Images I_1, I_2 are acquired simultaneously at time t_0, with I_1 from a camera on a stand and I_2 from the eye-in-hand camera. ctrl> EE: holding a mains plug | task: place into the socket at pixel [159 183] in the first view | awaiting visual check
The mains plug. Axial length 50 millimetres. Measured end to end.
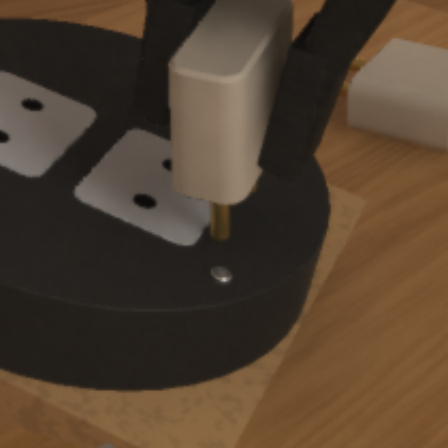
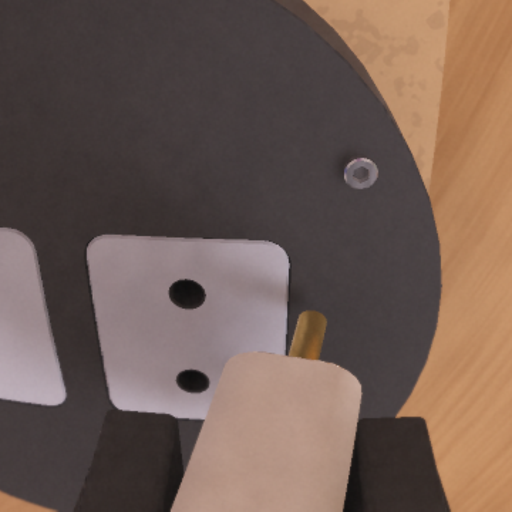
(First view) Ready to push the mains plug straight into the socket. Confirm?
Not yet. Swing the mains plug's rear end 13° right and 5° to the far side, pivoting on its leading end. Move the mains plug 19 mm left and 6 mm to the far side. Then slide it straight in.
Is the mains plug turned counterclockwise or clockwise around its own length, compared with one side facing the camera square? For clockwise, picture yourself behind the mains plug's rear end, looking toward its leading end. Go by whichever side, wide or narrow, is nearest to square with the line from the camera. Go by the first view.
clockwise
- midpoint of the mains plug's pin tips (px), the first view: x=234, y=212
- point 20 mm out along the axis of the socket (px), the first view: x=177, y=112
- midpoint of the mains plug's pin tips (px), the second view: x=310, y=358
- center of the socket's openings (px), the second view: x=190, y=340
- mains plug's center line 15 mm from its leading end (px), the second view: x=292, y=431
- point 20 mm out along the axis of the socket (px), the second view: x=173, y=429
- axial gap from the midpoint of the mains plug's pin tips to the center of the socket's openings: 2 mm
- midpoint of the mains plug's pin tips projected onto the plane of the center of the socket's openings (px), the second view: x=309, y=351
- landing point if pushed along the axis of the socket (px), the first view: x=232, y=218
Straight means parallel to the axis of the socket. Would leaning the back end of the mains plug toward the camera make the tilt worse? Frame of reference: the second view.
No
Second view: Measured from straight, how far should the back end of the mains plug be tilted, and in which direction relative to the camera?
8°, toward the camera
